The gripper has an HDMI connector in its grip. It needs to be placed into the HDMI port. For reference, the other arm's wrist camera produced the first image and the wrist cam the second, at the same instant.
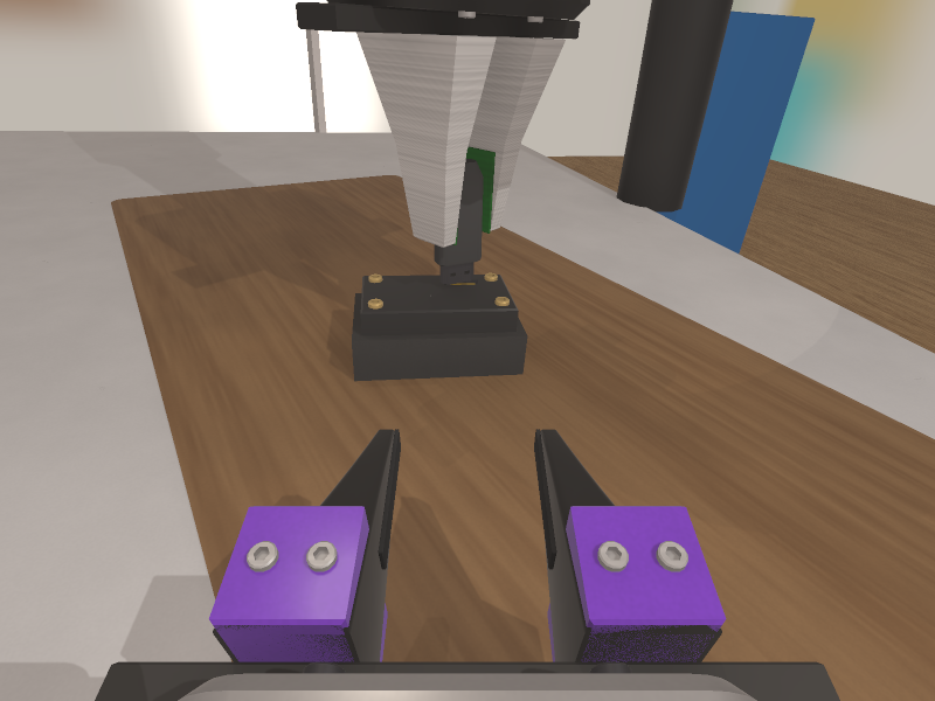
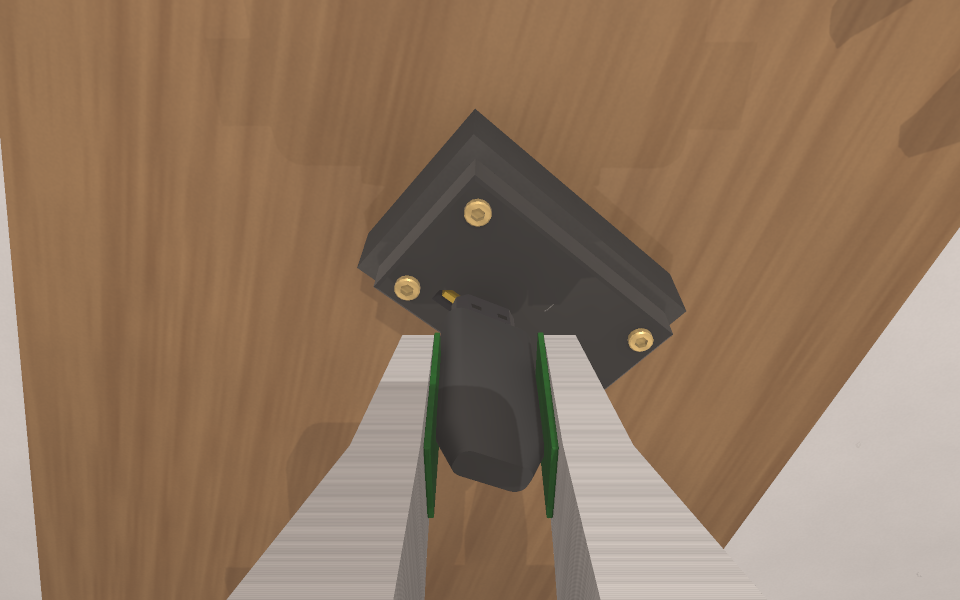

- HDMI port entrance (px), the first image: (462, 282)
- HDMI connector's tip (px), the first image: (457, 281)
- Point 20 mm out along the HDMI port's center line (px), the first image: (464, 236)
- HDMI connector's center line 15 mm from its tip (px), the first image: (457, 246)
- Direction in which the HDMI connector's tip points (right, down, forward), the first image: [-0.01, 0.85, 0.52]
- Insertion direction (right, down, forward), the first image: [-0.05, 0.86, 0.51]
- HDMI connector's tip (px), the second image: (484, 308)
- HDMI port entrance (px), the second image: (462, 309)
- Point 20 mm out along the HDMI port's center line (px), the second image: (459, 363)
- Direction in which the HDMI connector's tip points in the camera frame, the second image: [-0.02, -0.55, 0.84]
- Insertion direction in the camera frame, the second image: [0.01, -0.53, 0.85]
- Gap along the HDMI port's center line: 2.6 mm
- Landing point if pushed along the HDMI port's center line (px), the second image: (484, 302)
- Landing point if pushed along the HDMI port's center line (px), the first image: (457, 286)
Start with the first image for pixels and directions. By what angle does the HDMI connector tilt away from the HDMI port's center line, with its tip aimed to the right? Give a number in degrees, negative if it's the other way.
2
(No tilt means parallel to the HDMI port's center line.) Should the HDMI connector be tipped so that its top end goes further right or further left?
right
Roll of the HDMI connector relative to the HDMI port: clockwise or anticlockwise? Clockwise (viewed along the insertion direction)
Anticlockwise
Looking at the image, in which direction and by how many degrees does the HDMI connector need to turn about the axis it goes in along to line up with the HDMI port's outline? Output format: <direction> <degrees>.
clockwise 15
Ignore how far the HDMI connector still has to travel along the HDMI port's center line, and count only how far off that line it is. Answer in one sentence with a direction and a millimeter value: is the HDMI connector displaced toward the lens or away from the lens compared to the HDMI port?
It is displaced 4.9 mm toward the lens.
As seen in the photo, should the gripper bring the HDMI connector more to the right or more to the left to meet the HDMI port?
It should bring it more to the right.
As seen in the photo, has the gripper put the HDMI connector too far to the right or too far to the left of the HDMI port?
It has put it too far to the left.
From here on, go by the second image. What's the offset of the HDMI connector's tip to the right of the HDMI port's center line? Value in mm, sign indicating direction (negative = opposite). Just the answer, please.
4.8
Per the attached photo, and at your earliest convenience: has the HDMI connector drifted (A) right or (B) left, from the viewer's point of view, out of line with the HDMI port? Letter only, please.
A
